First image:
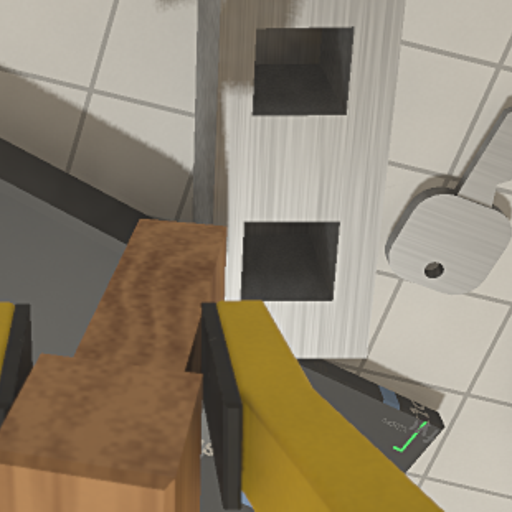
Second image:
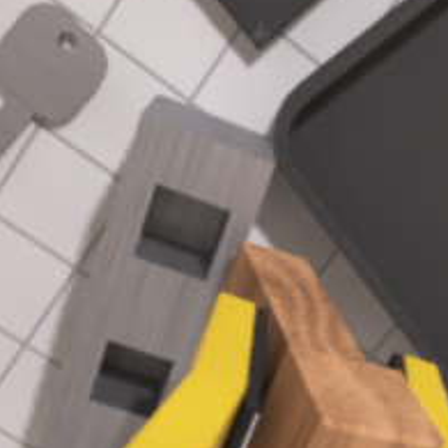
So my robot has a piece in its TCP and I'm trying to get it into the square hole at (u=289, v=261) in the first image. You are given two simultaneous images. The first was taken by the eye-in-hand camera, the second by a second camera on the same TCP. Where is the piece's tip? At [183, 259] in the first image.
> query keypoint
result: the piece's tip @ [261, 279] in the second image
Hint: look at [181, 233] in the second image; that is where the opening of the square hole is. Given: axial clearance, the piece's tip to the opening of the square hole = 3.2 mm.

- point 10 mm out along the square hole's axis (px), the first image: [299, 294]
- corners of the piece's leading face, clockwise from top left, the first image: [145, 221], [222, 228], [221, 298], [145, 289]
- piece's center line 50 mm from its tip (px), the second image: [322, 411]
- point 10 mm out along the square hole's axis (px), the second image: [178, 246]
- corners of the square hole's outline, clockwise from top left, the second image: [155, 183], [231, 211], [205, 281], [132, 255]
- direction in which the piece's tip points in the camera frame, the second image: [-0.26, -0.53, 0.81]
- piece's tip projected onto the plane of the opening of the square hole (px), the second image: [260, 274]
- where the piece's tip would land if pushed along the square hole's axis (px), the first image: [181, 249]
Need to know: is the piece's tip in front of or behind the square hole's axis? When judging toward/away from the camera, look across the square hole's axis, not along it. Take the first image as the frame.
in front
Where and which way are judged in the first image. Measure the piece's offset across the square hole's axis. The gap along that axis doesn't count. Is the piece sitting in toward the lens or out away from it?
in
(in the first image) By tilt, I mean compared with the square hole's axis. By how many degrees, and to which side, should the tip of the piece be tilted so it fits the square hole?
12° to the left
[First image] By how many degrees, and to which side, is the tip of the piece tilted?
12° to the right
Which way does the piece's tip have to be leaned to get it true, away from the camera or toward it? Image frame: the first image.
Toward
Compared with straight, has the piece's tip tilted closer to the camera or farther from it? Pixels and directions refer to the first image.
Farther from the camera.
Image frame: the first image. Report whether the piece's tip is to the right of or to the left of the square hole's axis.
left
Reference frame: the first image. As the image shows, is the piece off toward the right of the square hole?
No
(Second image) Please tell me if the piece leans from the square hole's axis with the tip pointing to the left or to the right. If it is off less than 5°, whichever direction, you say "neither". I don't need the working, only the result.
left
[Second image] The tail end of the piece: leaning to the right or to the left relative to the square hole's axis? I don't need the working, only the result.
right
